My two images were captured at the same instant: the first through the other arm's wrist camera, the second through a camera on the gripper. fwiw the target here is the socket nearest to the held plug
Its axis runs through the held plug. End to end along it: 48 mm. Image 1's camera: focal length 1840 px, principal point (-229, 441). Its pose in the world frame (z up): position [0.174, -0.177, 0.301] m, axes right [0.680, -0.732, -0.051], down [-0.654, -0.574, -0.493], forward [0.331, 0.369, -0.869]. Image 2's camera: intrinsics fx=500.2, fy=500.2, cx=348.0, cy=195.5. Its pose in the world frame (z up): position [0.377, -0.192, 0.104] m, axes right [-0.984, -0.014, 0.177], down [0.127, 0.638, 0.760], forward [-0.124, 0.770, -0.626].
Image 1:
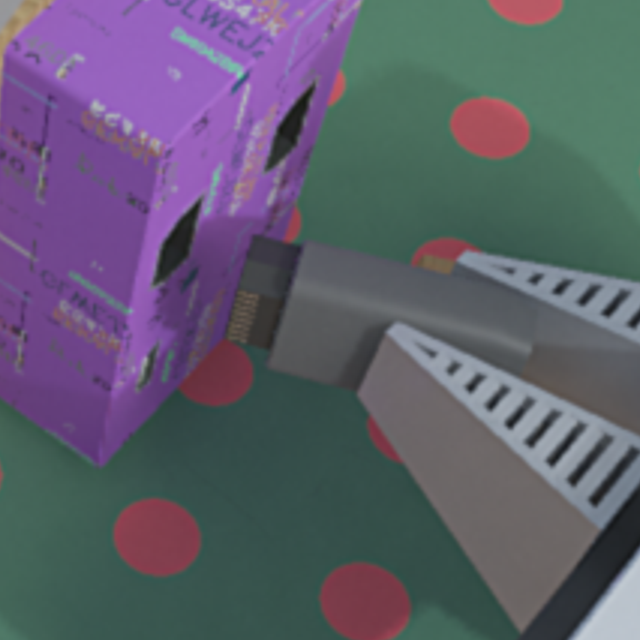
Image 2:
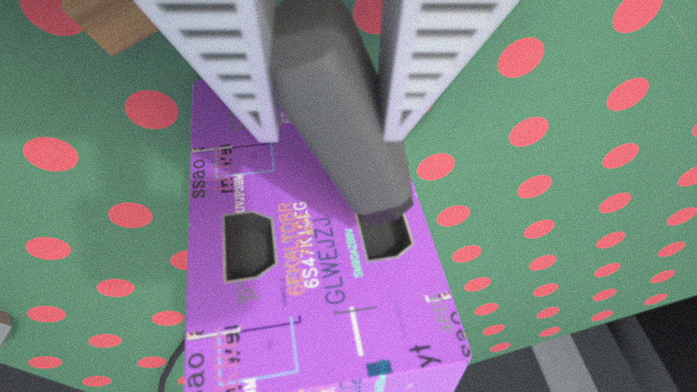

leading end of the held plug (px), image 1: (236, 291)
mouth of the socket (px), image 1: (176, 245)
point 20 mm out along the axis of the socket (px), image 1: (270, 307)
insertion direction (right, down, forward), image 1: [-0.73, -0.57, 0.37]
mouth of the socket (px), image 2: (383, 225)
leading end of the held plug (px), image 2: (388, 188)
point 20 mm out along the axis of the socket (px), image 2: (389, 172)
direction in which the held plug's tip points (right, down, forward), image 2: [0.36, 0.53, 0.77]
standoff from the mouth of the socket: 13.5 mm
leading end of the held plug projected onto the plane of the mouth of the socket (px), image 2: (384, 222)
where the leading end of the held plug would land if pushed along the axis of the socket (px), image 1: (173, 250)
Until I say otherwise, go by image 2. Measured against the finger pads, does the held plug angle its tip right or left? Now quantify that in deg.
22° right
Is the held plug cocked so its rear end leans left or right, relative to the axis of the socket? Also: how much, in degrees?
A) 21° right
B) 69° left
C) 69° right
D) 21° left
D
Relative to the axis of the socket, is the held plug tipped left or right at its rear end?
left
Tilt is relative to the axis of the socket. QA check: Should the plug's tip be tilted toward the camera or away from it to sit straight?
The tip should be tilted 8° toward the camera.
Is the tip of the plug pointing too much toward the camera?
No
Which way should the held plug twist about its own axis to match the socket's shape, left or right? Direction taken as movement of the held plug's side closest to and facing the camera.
right
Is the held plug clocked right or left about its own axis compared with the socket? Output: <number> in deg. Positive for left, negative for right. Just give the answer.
8
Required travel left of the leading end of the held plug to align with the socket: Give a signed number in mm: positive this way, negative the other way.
0.3
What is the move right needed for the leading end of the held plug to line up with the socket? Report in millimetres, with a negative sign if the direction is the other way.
-0.3
